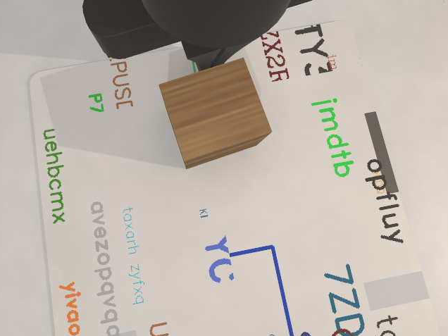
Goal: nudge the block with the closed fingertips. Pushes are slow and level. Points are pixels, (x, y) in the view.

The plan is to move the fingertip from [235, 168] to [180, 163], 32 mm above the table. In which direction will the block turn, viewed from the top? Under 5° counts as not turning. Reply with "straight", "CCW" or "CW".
CW
